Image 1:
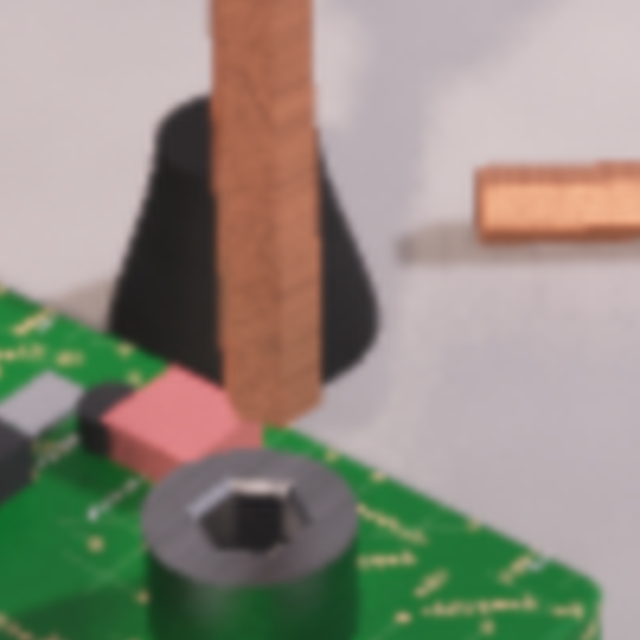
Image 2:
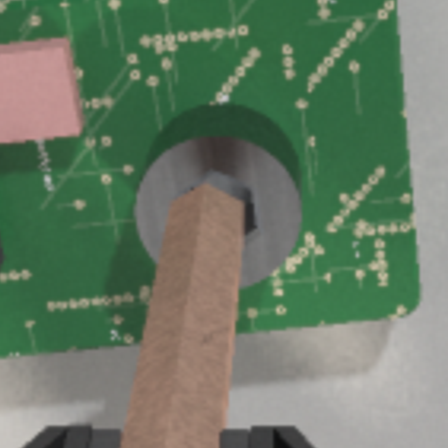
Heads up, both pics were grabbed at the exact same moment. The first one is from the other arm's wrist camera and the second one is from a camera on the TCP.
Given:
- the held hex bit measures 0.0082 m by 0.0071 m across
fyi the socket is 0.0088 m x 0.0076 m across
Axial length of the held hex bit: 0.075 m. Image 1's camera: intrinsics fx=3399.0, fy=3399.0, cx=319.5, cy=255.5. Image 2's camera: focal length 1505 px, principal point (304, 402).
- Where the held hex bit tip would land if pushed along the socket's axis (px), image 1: (275, 493)
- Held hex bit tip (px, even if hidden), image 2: (207, 219)
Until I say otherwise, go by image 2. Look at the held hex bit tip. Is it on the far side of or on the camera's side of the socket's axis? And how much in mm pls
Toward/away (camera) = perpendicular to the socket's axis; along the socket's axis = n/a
3.3 mm to the camera's side
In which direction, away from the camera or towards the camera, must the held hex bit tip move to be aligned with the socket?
Away
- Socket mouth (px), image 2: (218, 215)
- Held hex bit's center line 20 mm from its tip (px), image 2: (194, 306)
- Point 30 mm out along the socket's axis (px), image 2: (201, 344)
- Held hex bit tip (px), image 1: (273, 402)
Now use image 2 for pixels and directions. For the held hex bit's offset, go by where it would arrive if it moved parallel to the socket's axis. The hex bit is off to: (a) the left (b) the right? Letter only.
a
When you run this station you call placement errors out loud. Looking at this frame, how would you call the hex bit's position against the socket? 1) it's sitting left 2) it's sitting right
1
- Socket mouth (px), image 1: (249, 515)
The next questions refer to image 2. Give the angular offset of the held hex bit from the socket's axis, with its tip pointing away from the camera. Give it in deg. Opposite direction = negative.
0
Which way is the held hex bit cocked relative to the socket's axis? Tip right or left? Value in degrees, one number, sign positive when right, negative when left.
0
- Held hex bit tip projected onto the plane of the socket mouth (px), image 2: (212, 185)
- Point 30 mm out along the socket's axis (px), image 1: (238, 209)
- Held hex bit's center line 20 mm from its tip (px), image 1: (266, 195)
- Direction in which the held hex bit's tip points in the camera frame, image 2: [0.00, -0.49, 0.87]
